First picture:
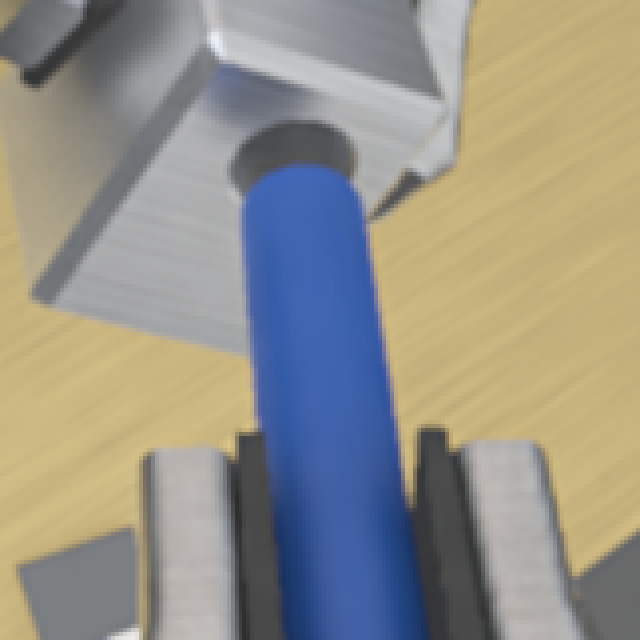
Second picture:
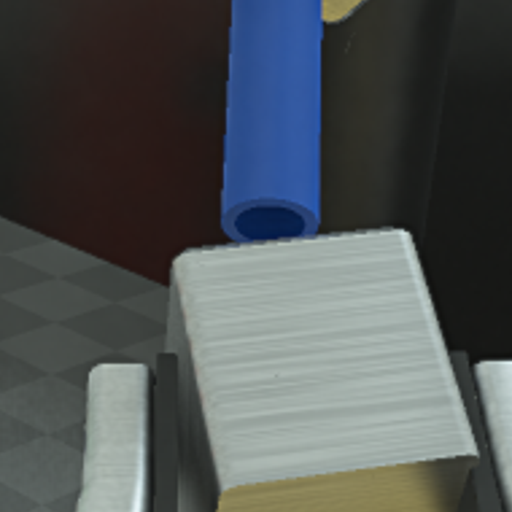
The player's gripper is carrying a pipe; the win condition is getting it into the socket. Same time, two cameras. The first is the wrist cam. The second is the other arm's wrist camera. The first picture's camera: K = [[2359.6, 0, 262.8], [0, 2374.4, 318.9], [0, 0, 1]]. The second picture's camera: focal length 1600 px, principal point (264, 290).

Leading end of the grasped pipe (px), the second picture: (269, 224)

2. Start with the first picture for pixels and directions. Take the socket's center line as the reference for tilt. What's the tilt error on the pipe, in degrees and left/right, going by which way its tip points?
5.2° right

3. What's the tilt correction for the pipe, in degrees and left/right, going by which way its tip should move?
5.2° left
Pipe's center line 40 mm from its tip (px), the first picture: (340, 543)

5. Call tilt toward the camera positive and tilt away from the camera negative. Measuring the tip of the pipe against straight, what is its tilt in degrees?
-12.7°

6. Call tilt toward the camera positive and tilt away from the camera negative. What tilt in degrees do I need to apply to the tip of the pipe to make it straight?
+12.7°
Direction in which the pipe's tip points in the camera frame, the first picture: [-0.05, -0.61, 0.79]
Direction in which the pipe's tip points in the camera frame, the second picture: [-0.03, 0.87, -0.49]
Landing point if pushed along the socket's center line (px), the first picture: (284, 155)
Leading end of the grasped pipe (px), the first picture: (302, 218)
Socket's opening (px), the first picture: (292, 168)
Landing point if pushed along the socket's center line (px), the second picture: (284, 280)
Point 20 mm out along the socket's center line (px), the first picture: (340, 341)

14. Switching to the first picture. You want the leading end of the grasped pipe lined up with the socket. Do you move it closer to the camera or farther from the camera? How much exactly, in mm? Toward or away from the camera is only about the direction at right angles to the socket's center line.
Farther, 1.8 mm

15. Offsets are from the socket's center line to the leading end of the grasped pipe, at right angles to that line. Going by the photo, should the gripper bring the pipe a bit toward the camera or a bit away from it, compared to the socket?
A bit away from the camera, 1.8 mm.
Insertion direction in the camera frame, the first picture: [-0.19, -0.74, 0.65]
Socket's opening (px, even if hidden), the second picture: (269, 288)
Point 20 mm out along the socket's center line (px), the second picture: (235, 145)
